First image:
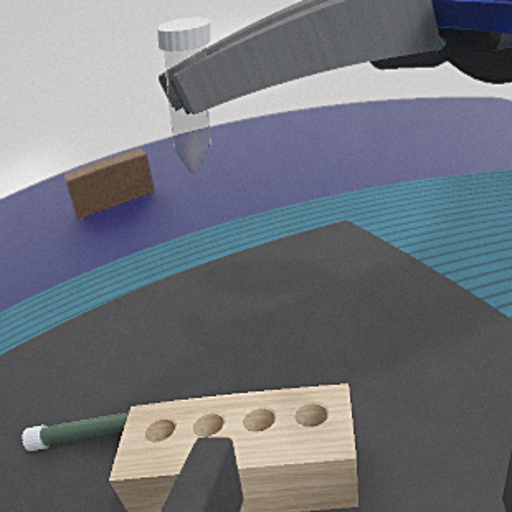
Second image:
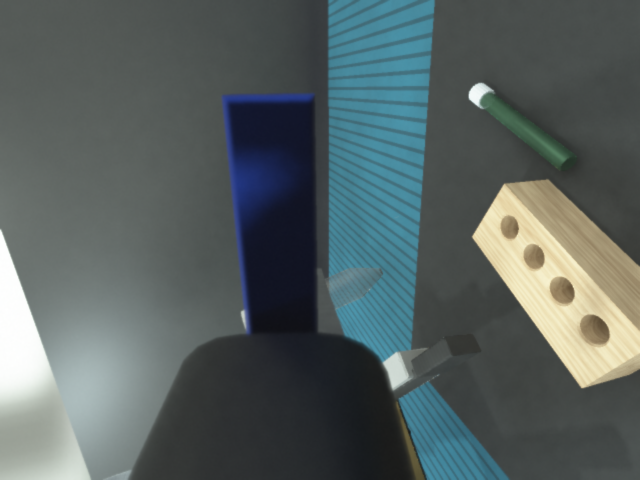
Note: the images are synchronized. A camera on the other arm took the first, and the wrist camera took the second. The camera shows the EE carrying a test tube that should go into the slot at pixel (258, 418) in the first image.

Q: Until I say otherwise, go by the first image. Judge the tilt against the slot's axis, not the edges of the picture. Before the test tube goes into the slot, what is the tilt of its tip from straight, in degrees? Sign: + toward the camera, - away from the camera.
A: -17°

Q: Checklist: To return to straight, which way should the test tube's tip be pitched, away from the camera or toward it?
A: The tip should be pitched 17° toward the camera.
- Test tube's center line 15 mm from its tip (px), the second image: [340, 289]

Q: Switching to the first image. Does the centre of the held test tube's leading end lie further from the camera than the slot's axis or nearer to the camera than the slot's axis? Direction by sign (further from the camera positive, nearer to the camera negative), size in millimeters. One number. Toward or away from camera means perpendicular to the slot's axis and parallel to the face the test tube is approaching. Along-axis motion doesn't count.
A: 22

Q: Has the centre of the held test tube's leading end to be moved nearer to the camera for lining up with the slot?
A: Yes

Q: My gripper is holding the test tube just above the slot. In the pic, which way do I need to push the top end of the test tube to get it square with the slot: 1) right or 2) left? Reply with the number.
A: 2
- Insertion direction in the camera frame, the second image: [0.96, -0.12, 0.26]
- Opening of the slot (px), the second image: [560, 290]
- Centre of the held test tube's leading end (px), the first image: [194, 171]
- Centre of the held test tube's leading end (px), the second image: [381, 271]
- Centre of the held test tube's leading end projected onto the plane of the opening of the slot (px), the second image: [575, 241]

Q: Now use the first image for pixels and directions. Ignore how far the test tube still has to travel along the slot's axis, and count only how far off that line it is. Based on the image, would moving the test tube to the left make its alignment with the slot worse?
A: Yes

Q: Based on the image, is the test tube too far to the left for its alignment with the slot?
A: Yes
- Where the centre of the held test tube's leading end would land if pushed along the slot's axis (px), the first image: [238, 383]
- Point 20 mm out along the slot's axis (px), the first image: [248, 374]
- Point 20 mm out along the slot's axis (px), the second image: [520, 298]
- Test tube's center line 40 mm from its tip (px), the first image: [184, 47]

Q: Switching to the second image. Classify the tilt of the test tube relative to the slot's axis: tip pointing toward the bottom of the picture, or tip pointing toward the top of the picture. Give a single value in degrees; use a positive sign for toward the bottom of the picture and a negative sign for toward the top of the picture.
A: -14
